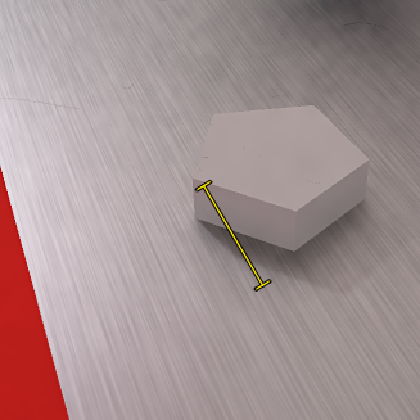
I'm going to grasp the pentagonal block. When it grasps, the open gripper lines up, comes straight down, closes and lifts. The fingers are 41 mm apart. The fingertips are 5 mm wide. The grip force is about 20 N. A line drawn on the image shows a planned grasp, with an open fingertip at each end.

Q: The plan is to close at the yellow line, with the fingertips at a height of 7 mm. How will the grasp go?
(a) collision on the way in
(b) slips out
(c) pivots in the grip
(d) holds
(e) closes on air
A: a
